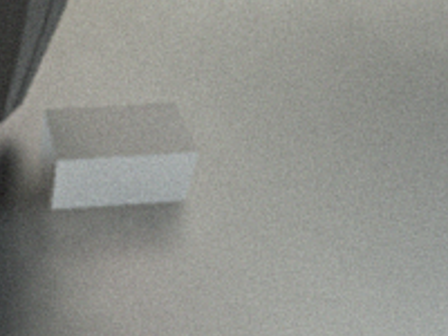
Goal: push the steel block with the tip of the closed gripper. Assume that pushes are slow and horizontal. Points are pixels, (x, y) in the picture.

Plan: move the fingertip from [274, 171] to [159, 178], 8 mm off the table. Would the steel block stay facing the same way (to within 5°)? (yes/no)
no
